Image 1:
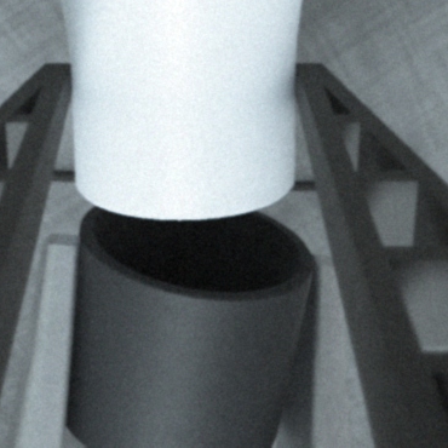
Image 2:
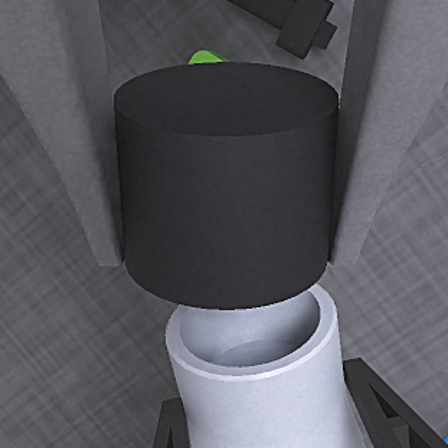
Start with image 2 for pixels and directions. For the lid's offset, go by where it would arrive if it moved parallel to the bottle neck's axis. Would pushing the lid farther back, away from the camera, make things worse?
Yes

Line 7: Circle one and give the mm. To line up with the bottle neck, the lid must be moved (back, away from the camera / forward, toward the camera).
Forward, toward the camera, 5.4 mm

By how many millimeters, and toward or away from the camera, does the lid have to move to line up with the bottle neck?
5.4 mm toward the camera.

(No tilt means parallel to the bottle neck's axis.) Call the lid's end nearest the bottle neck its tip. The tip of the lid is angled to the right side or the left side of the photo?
It is angled to the left side.

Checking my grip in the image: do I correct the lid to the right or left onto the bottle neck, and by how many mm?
Right, 2.1 mm

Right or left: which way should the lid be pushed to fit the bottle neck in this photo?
It should be pushed to the right.

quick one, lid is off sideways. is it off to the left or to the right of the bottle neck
to the left

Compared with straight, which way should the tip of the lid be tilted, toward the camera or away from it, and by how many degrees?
Away from the camera, 4°

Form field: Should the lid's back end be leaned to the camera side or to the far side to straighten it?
The back end should be leaned 4° to the camera side.
